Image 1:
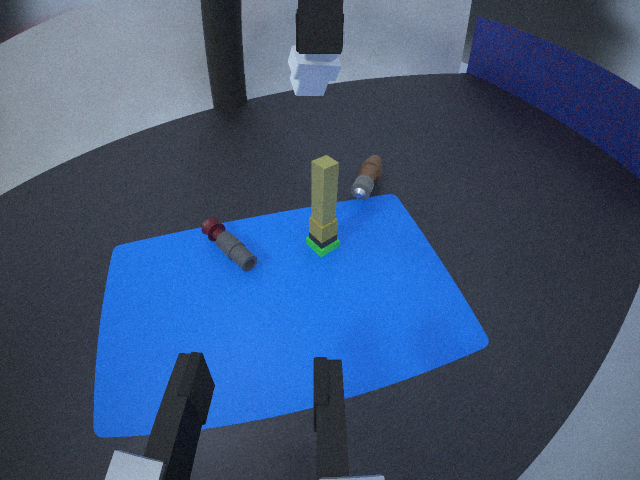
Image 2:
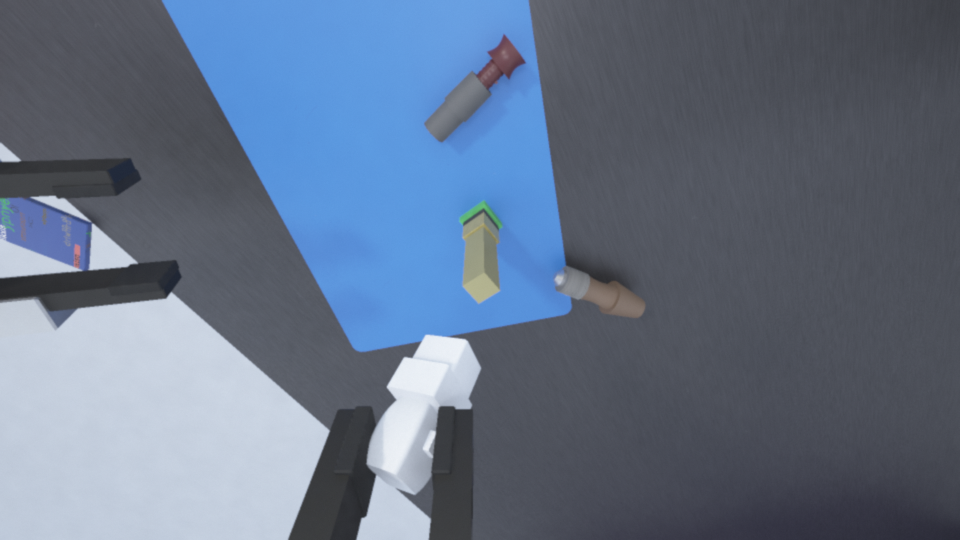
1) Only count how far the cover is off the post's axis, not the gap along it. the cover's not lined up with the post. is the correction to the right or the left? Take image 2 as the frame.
to the right
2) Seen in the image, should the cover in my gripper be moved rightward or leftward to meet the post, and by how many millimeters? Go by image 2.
Rightward, 12.7 mm
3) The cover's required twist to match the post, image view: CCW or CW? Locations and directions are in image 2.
CCW
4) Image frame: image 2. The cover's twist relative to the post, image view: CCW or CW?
CW
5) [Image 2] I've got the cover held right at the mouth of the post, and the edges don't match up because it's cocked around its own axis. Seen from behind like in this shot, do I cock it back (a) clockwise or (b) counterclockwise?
b
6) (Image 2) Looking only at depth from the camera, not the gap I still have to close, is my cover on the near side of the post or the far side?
It's on the near side.
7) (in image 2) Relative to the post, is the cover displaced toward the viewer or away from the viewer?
Toward the viewer
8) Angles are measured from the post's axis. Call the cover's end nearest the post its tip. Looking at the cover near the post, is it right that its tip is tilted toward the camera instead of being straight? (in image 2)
Yes
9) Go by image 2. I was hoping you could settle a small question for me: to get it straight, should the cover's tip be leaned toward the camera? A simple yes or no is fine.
No
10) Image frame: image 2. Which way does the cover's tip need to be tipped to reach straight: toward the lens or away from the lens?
Away from the lens, by 16°.
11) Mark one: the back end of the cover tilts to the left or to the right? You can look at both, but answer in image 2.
left
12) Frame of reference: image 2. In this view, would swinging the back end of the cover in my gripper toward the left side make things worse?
Yes
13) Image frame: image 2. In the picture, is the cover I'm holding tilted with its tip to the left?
No
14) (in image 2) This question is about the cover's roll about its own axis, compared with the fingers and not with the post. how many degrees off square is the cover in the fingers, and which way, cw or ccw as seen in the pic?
18° ccw
